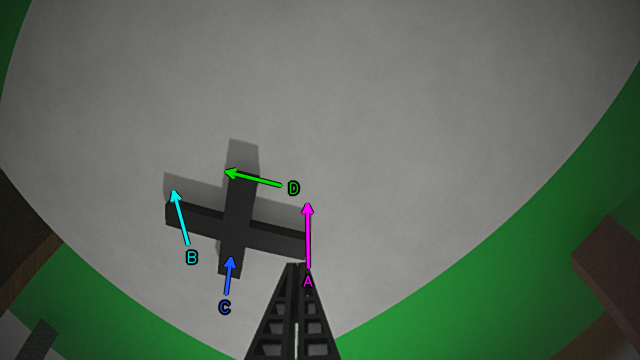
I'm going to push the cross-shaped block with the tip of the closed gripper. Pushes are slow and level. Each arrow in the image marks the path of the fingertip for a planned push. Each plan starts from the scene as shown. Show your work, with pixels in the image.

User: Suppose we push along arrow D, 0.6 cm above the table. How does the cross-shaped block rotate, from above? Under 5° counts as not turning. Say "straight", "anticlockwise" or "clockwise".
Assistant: Center of mass: [235, 230]
Path: [280, 185] to [226, 171]
Looking along the push, its line passes 5.6 cm right of the center of mass.
Pushing on the right turns it counterclockwise.
Answer: anticlockwise

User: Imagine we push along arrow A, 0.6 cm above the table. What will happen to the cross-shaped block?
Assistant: Center of mass: [235, 230]
Path: [308, 267] to [307, 204]
Looking along the push, its line passes 6.6 cm right of the center of mass.
Pushing on the right turns it counterclockwise.
Answer: It slides, and turns counterclockwise by about 40° (seen from above).
